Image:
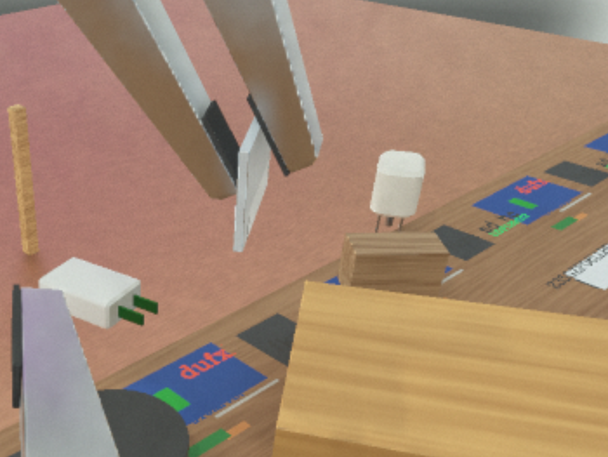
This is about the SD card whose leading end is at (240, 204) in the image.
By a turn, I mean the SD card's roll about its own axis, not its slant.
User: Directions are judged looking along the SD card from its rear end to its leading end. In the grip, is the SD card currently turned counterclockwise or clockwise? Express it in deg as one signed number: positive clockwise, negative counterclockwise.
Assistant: -29.6
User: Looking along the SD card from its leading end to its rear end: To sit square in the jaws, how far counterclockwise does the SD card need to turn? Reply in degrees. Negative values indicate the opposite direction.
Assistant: +29.6
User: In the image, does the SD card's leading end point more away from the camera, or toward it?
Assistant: toward
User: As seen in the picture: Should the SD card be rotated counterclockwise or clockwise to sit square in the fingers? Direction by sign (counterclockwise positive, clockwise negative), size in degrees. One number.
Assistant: +29.6
